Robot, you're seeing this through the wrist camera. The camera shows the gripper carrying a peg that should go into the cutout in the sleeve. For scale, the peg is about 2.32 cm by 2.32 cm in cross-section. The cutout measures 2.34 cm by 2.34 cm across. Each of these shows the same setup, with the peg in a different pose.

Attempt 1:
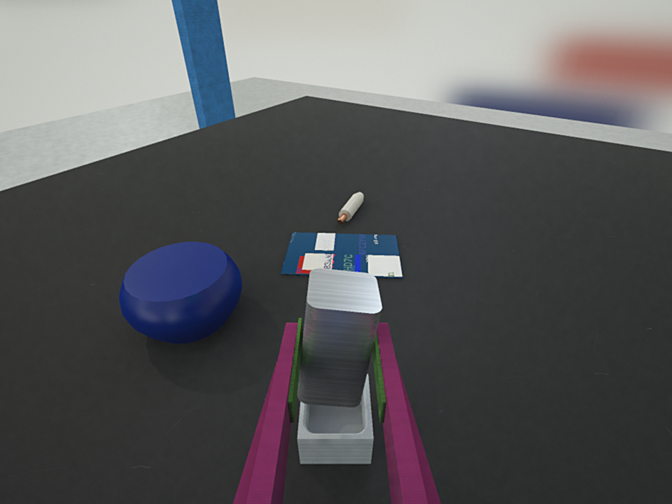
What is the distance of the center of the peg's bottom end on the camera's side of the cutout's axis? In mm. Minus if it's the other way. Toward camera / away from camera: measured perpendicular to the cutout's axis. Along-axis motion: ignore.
-0.1
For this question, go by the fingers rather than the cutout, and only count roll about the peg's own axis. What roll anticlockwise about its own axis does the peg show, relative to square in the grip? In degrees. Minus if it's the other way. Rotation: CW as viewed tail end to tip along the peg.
+0.4
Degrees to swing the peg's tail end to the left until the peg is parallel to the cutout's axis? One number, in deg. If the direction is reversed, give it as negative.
+7.1
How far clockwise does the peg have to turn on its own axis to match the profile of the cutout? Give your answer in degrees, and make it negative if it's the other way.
0.0
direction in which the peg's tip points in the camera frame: [-0.12, 0.87, 0.47]
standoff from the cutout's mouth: 15.6 mm

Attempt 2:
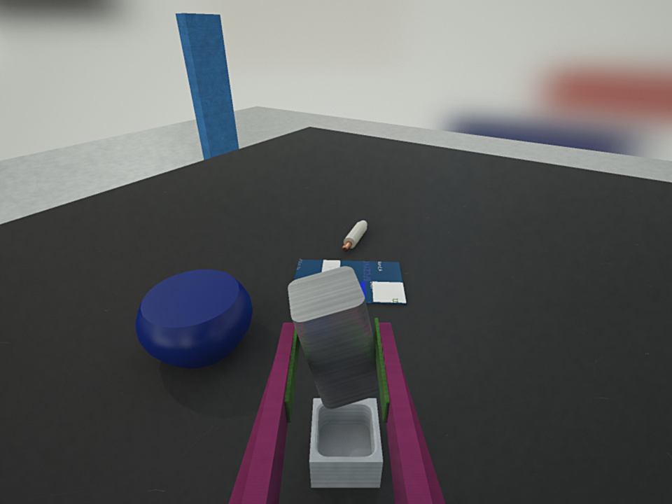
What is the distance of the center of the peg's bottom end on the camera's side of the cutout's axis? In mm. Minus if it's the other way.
-2.1
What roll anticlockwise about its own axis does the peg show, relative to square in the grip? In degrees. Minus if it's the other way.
+10.6
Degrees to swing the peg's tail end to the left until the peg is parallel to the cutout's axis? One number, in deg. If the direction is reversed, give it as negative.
-11.8
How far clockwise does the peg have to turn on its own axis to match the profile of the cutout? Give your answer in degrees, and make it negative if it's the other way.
+10.7
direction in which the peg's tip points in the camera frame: [0.20, 0.83, 0.51]
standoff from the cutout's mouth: 29.0 mm

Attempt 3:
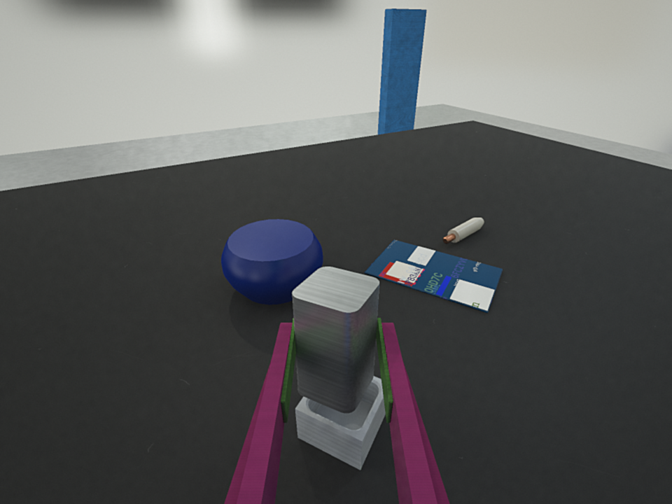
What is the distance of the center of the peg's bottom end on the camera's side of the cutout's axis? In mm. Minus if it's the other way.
+3.0
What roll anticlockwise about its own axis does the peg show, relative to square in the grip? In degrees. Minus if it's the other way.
-27.0
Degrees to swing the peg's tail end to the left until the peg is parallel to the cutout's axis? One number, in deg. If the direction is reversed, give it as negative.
0.0
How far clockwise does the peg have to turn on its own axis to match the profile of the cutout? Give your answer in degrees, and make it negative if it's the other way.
+0.3
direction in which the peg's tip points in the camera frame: [0.00, 0.90, 0.44]
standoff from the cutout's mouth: 11.8 mm

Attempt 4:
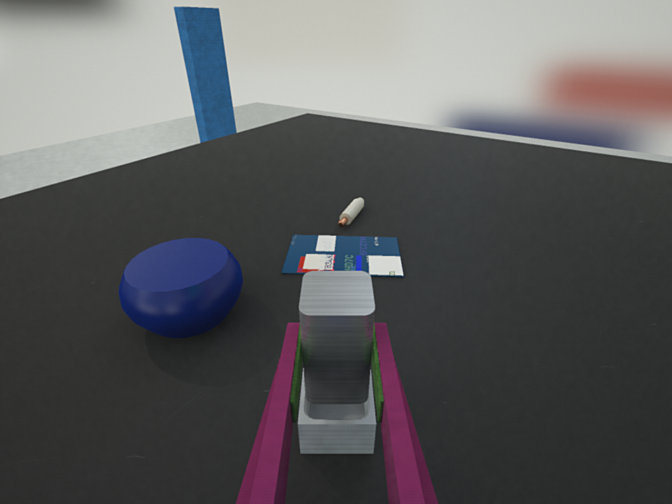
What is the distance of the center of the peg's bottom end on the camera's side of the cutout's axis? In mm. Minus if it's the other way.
0.0
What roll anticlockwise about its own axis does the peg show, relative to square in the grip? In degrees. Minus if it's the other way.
0.0
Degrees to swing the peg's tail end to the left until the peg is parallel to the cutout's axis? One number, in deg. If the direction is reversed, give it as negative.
0.0
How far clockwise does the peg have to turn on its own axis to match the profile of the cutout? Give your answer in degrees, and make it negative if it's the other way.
0.0
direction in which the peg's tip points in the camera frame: [0.00, 0.85, 0.53]
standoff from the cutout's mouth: 7.9 mm

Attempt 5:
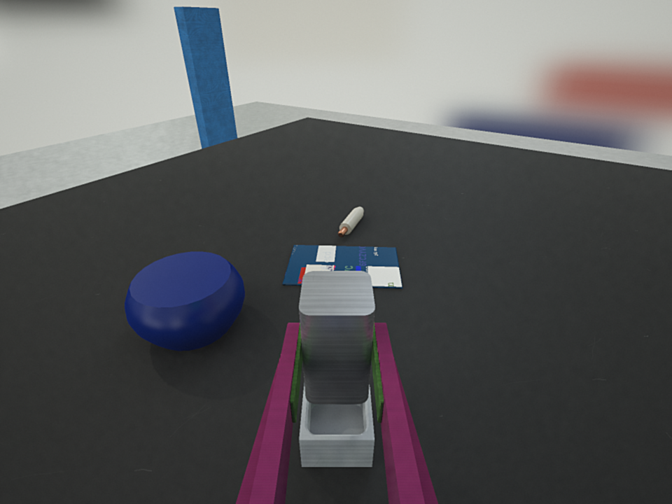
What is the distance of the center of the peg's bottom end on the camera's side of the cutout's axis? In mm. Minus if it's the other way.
0.0
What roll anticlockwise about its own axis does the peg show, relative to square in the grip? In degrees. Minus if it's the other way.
0.0
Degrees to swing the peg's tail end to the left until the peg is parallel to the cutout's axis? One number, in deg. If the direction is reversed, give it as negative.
0.0
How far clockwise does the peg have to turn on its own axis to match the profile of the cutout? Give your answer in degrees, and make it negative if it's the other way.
0.0
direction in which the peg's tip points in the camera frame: [0.00, 0.85, 0.53]
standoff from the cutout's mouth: 17.7 mm

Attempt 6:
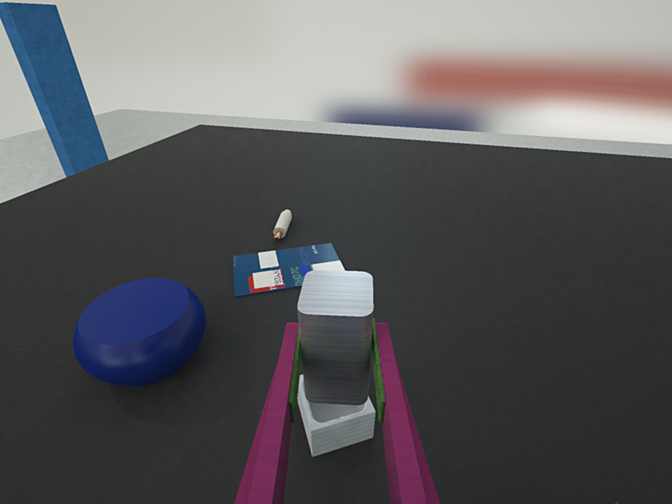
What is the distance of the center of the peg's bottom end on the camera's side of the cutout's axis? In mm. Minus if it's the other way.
+11.5
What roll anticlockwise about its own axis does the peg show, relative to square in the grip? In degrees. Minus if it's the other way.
-4.1
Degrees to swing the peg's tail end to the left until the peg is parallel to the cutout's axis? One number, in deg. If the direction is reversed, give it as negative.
-0.6
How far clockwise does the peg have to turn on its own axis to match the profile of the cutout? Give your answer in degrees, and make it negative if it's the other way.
-22.0
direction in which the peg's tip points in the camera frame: [0.01, 0.85, 0.53]
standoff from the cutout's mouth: 24.8 mm

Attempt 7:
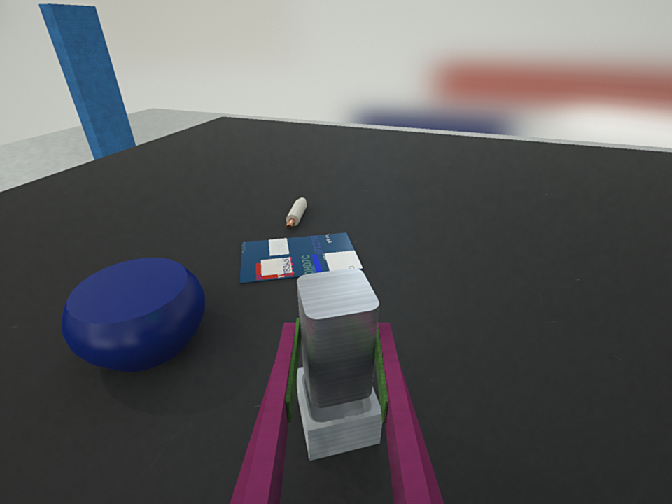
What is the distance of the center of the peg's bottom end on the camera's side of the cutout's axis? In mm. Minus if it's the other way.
0.0
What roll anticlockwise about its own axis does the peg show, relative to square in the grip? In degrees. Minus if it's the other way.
+14.1
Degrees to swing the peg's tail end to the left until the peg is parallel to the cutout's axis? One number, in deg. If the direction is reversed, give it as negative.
0.0
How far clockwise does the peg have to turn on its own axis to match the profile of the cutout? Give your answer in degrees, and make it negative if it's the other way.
0.0
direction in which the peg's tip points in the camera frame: [0.00, 0.85, 0.53]
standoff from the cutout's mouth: 7.3 mm
